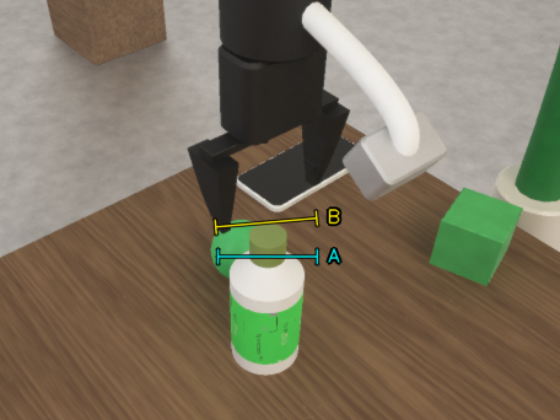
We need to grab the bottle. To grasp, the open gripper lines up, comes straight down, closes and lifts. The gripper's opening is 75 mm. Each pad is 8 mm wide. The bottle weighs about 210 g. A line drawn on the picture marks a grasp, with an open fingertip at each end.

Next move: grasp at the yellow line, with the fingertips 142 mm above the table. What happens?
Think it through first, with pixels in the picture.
Open fingertips: [215, 226] and [316, 218]
Way in: clear.
Between the pads: nothing. They close 7 mm short of it.
Answer: The fingers miss it, and close on air.
